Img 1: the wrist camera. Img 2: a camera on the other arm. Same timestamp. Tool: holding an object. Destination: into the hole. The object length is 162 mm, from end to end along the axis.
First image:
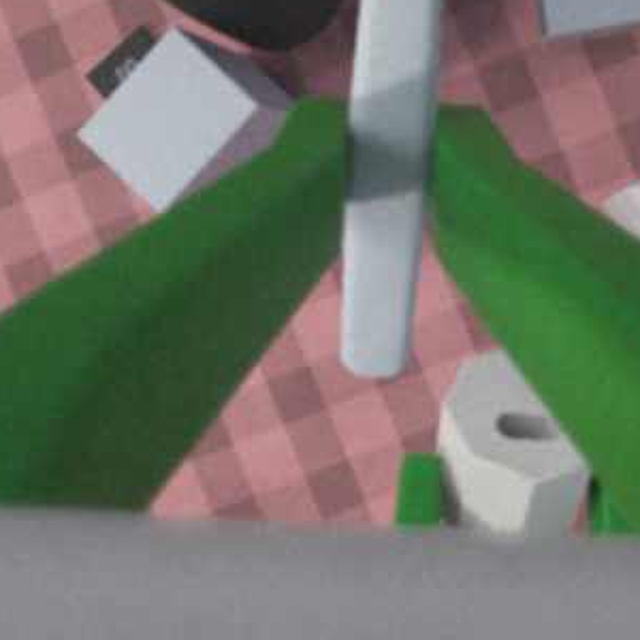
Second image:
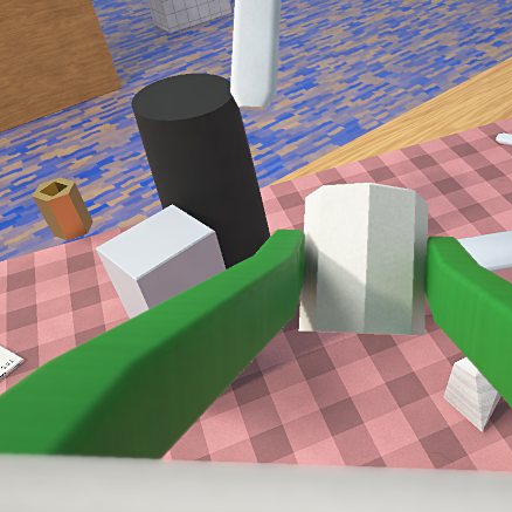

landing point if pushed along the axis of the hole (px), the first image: (370, 436)
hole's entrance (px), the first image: (529, 426)
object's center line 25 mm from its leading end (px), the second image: (257, 14)
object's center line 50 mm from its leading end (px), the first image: (388, 181)
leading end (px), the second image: (252, 108)
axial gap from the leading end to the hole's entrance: 20.9 mm
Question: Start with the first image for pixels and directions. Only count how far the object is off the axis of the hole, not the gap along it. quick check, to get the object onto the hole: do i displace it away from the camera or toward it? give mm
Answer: away from the camera, 8.9 mm
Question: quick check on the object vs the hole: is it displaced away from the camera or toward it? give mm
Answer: toward the camera, 8.9 mm
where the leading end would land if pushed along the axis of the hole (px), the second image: (248, 185)
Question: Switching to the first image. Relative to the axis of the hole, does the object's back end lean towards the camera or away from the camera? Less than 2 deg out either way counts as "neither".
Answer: towards
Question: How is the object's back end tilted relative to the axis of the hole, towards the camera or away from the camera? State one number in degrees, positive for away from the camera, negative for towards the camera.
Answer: -4.2
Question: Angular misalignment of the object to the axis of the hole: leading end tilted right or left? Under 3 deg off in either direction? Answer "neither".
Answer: neither
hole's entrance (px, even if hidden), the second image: (368, 194)
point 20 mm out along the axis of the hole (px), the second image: (371, 123)
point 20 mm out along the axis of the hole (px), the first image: (545, 364)
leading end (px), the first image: (374, 370)
